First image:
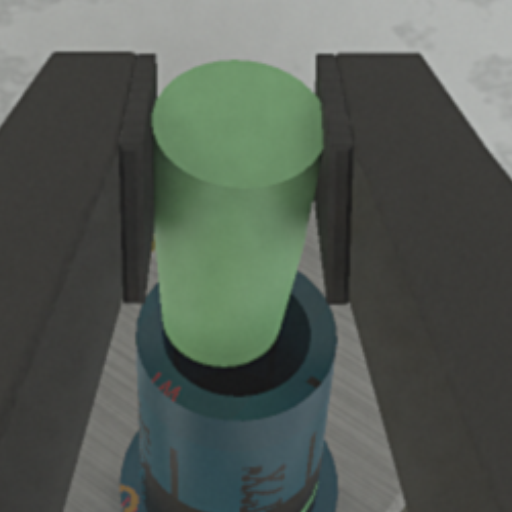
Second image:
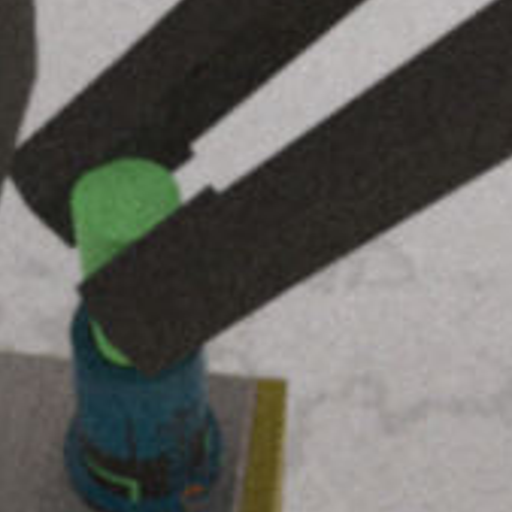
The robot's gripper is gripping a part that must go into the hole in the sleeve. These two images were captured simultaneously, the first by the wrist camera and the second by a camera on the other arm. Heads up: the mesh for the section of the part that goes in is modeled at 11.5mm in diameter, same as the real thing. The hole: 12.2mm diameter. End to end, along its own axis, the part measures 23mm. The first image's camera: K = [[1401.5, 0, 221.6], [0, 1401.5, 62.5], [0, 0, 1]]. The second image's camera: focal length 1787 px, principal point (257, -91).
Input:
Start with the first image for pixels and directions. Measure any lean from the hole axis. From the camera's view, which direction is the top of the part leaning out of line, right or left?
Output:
Right
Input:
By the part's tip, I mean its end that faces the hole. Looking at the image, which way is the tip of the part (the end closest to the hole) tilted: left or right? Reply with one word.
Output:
left
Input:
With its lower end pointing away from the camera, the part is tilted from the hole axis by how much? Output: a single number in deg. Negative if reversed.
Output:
0
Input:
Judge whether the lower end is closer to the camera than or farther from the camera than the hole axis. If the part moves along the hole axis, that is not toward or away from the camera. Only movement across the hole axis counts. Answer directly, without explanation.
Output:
Farther
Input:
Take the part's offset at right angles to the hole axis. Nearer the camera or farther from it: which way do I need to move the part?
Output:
Nearer the camera.
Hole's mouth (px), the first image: (236, 332)
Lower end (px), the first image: (221, 315)
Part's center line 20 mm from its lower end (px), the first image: (237, 152)
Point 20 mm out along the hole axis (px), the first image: (244, 170)
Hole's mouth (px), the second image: (138, 327)
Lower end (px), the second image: (136, 332)
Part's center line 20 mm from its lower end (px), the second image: (127, 218)
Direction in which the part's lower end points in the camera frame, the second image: [0.00, 0.79, 0.61]
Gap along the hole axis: 1.0 mm
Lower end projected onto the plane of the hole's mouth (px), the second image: (136, 338)
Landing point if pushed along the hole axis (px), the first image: (221, 322)
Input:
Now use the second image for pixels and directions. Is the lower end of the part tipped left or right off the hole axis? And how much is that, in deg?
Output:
Right, 1 deg
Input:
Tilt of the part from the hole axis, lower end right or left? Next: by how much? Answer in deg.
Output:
Right, 1 deg
